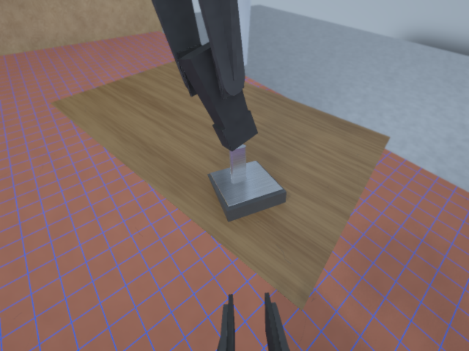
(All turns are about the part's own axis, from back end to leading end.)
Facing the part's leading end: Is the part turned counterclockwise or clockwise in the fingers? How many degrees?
counterclockwise, 18°

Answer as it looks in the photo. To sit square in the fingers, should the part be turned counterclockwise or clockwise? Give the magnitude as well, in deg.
counterclockwise, 18°
